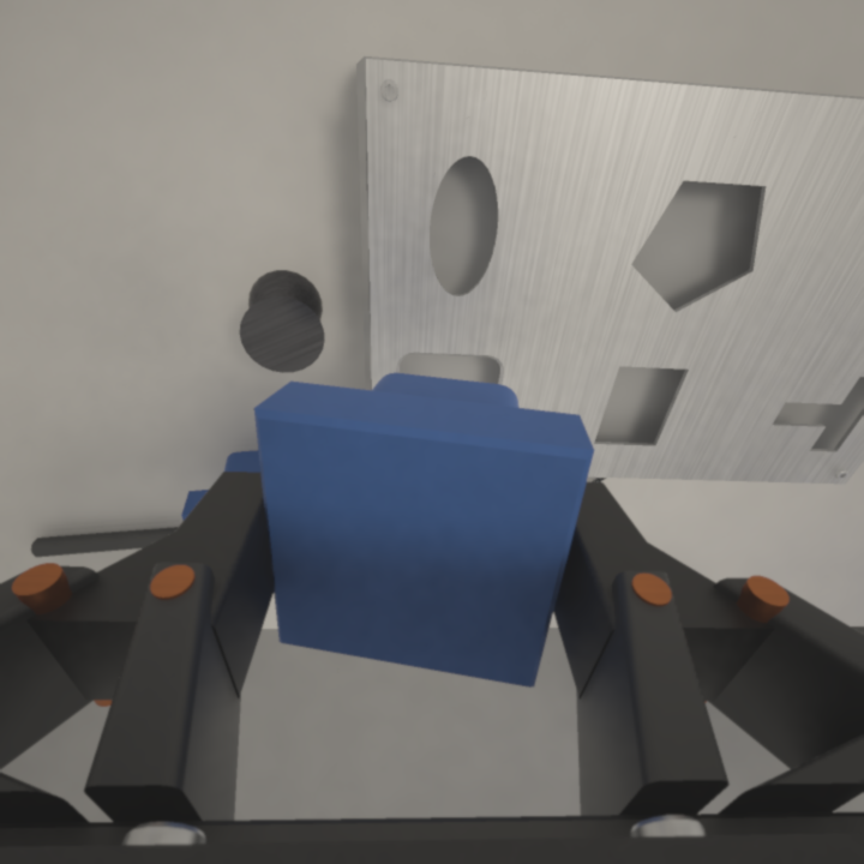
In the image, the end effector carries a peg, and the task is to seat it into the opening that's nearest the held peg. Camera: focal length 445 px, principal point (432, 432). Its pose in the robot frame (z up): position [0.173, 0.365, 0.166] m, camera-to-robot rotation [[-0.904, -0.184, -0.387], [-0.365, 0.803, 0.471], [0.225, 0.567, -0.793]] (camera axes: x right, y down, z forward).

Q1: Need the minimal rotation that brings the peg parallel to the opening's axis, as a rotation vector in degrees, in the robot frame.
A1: [-6, -13, 2]
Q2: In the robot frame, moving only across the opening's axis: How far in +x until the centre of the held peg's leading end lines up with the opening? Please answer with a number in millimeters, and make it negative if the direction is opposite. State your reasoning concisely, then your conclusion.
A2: Move right ≈ 2.5 mm, along [-0.87, -0.46, 0.19]
Move away from the camera ≈ 15.4 mm, along [-0.46, 0.89, 0.03]
x: 2.5 × -0.87 + 15.4 × -0.46 = -9.3 mm
Answer: -9.3
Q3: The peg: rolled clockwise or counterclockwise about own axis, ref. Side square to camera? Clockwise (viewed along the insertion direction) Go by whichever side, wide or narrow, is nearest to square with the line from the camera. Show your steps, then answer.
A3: Across its leading end, its midline runs from (380, 433) to (506, 449)
Square to the camera, that would run from (381, 424) to (504, 458)
So it's rolled about 9° counterclockwise
Answer: counterclockwise
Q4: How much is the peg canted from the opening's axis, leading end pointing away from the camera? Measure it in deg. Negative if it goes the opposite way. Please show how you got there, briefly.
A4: Leading end at (442, 441)
30 mm back along its center line: (423, 512)
If it were straight, that would be at (450, 534)
The difference has a component of 21.6 px toward the camera
At about 3.76 px/mm, that's 21.6 / 3.76 = 5.7 mm
Its back end leans asin(5.7 / 30) = 11° that way, so its leading end points away from the camera
Answer: 11
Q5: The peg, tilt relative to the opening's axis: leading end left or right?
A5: right
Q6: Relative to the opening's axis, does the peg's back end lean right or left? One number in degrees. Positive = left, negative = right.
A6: 9
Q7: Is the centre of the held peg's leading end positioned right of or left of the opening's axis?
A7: left
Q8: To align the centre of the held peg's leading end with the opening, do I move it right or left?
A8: right
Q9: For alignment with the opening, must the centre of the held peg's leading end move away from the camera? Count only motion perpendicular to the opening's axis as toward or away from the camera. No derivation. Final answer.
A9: yes
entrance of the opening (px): (447, 401)
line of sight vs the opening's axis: 31°
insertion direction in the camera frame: [-0.03, -0.57, 0.82]
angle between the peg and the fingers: 13°
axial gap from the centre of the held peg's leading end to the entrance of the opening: 44.2 mm
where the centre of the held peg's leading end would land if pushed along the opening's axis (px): (436, 361)
